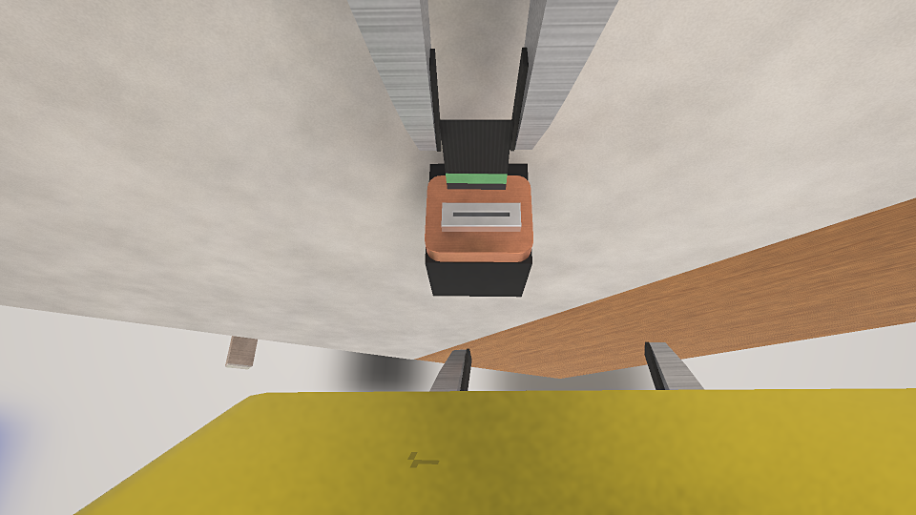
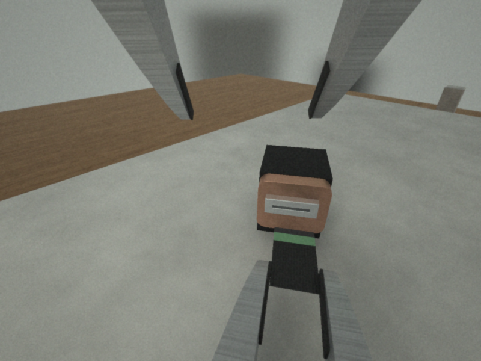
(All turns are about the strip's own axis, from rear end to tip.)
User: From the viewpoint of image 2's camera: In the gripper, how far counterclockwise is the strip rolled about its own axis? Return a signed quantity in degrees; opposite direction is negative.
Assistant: -3
